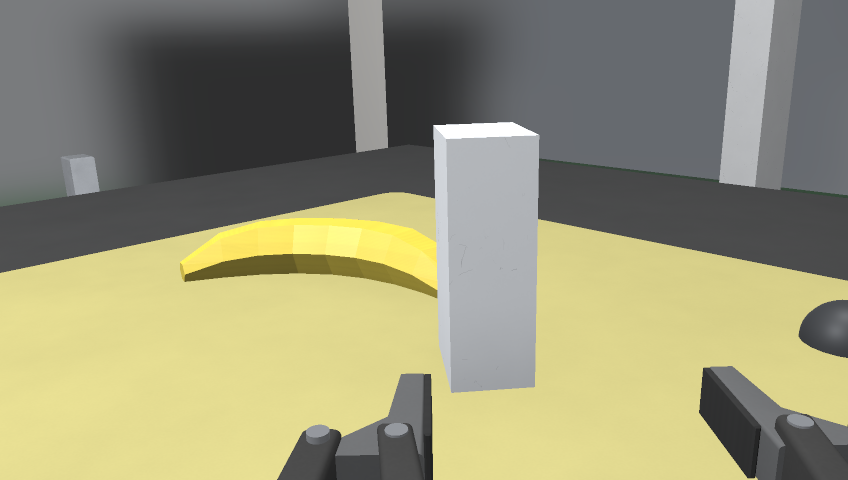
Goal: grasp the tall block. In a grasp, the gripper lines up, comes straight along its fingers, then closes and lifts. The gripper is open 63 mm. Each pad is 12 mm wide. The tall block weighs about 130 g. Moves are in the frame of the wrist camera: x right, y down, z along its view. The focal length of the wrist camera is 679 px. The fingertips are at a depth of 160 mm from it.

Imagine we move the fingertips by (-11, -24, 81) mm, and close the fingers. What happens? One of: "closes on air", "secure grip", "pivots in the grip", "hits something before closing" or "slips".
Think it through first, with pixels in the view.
Open fingertips: (396, 275) and (574, 270)
Their height above the table: 50 mm
Way in: clear.
Between the pads: nothing. They close 6 mm short of it.
Answer: closes on air

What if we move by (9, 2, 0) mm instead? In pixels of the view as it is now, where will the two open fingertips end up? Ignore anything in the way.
(468, 402) and (736, 396)

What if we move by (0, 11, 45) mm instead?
(430, 398) and (639, 393)

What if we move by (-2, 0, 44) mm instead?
(422, 362) and (632, 357)

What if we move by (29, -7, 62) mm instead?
(517, 329) and (711, 325)
